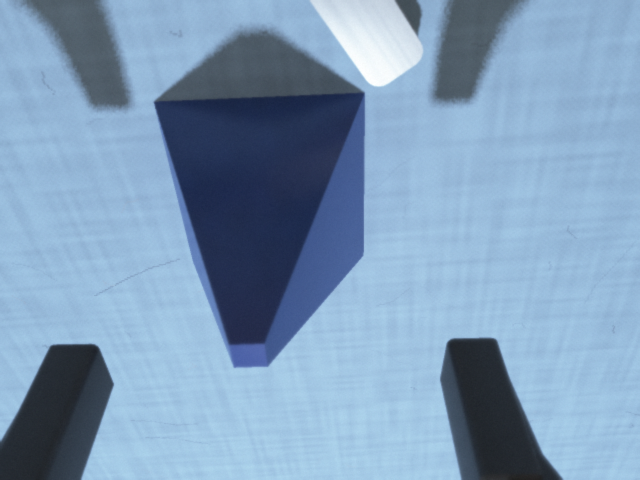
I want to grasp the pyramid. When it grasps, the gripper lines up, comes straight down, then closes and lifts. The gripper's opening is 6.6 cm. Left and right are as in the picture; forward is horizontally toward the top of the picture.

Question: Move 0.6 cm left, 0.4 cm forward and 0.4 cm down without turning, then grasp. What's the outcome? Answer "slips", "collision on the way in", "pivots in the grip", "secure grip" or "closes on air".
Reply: secure grip

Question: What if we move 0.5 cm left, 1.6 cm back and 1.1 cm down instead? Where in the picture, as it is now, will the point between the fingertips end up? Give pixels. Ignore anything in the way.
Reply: [259, 368]

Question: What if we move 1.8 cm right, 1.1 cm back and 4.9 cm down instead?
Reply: [352, 248]
